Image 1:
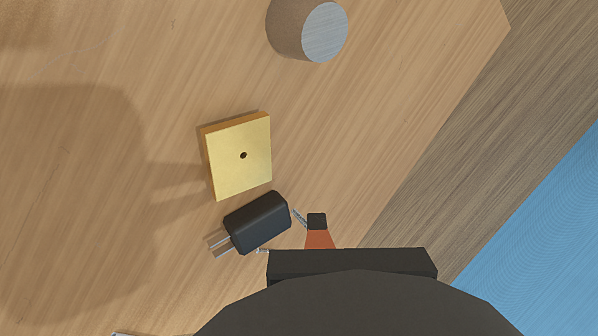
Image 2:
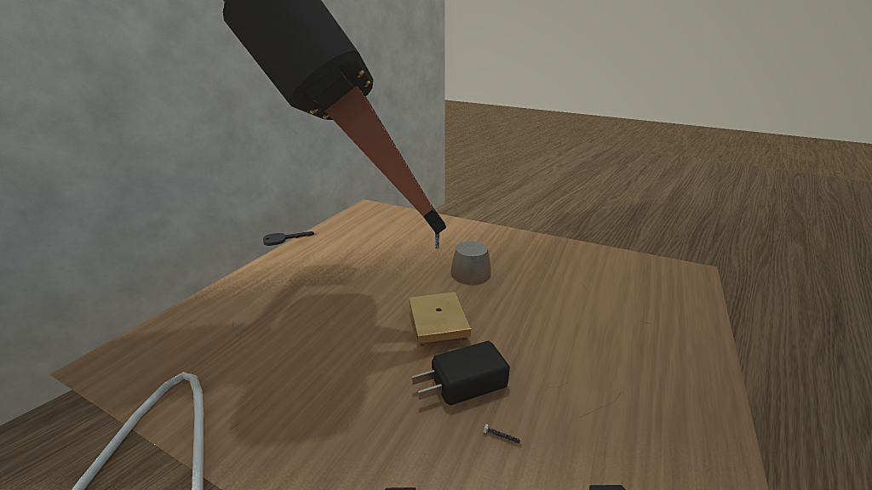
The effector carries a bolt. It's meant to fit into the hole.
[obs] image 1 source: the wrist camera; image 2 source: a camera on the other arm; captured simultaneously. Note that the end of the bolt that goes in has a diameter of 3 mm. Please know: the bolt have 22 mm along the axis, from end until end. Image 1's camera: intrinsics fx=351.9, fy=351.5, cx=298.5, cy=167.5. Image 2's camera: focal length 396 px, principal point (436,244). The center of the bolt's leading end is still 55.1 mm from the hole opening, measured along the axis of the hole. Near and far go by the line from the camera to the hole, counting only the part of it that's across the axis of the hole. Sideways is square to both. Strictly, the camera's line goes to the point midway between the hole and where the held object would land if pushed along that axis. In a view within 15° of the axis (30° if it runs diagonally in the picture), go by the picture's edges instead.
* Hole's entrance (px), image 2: (438,309)
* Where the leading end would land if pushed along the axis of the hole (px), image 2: (438,309)
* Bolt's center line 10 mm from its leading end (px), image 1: (304,222)
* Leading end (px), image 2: (437,248)
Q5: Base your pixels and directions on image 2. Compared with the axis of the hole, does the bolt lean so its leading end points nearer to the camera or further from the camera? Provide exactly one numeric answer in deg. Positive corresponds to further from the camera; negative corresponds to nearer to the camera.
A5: 0
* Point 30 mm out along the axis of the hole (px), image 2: (438,277)
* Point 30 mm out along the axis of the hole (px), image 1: (268,182)
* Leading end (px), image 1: (293,210)
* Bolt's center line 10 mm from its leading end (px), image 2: (437,235)
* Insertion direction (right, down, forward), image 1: [-0.55, -0.51, 0.66]
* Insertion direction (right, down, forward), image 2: [0.01, 0.88, 0.47]
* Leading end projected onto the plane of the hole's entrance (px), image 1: (242,155)
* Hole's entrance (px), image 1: (243,155)
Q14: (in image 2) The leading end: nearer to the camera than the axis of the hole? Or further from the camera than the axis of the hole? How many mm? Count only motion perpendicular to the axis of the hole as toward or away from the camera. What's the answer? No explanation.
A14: 0.0 mm
